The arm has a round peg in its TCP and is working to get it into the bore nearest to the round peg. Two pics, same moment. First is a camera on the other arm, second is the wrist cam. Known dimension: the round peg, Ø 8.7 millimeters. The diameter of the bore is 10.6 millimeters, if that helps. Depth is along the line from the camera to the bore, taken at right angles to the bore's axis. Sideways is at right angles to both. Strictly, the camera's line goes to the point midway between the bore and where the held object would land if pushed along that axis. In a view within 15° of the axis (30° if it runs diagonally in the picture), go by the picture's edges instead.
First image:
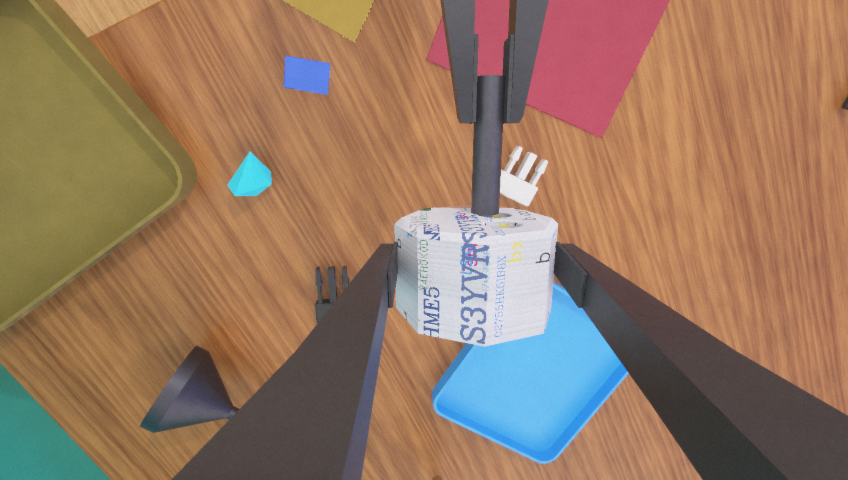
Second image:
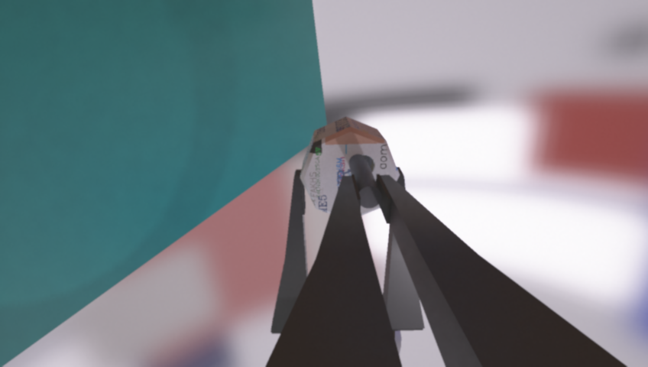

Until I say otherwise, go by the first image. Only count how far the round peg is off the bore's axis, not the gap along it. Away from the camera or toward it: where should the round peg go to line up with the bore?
Toward it
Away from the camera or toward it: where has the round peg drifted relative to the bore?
Away from it
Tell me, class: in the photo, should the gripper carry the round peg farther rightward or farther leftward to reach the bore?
It should carry it farther rightward.
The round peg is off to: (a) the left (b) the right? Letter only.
a
